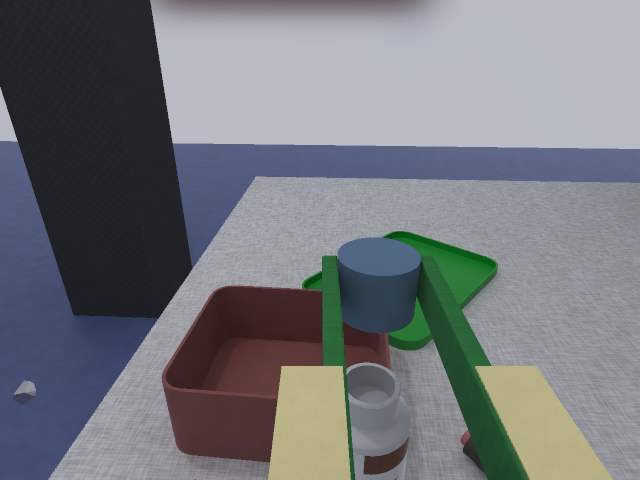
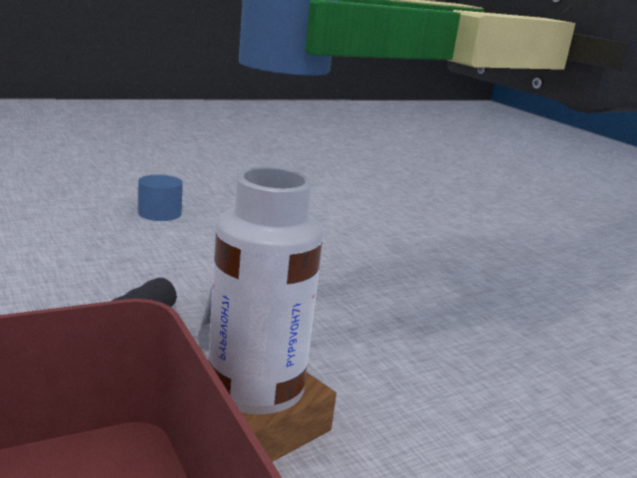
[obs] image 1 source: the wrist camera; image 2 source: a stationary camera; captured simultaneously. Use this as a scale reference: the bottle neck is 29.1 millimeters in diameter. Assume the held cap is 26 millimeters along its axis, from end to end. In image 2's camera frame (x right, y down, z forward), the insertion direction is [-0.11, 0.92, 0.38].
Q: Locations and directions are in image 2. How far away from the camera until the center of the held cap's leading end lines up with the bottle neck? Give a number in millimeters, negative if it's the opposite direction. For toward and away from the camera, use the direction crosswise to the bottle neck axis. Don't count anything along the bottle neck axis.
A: +0.1
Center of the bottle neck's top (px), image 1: [369, 383]
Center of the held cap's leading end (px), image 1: [374, 309]
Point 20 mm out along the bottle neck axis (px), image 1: [372, 350]
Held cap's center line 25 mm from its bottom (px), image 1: [378, 257]
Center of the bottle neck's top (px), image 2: [274, 178]
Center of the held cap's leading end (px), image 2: [284, 66]
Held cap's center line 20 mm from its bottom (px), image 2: [289, 8]
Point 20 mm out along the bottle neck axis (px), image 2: [279, 127]
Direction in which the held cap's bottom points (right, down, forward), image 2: [-0.11, 0.92, 0.38]
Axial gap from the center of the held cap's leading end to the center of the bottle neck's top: 42.3 mm
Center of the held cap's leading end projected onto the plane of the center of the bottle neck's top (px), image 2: [274, 178]
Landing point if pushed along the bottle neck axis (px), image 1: [369, 383]
